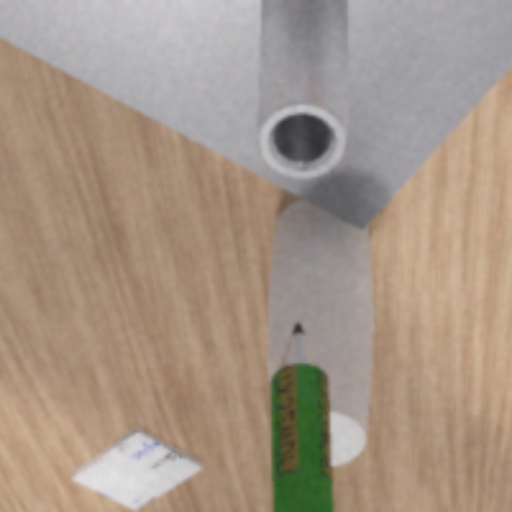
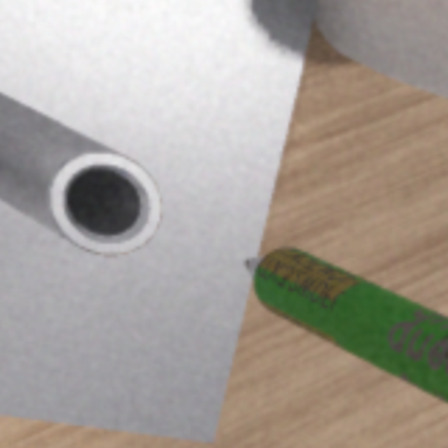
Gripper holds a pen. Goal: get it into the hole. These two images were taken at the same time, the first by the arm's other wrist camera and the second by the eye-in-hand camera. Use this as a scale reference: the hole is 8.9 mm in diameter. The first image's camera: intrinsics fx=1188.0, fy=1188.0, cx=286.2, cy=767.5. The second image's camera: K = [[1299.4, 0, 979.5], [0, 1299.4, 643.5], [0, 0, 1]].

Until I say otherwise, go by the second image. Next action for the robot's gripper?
Move the pen 2.1 mm down in the image and 2.1 mm toward the camera. Then push it straight in.
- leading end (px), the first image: (298, 325)
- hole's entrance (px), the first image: (302, 142)
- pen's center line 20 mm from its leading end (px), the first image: (301, 439)
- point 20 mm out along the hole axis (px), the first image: (300, 244)
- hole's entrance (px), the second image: (107, 204)
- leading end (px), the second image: (247, 262)
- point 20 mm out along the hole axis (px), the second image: (176, 242)
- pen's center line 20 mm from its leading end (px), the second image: (330, 302)
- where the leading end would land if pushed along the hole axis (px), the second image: (131, 199)
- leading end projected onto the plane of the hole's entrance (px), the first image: (300, 159)
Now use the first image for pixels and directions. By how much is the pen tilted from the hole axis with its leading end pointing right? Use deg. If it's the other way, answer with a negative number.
-2
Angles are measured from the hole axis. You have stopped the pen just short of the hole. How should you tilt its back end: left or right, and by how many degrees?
Left, 2°
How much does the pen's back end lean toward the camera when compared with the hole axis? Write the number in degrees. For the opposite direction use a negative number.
0
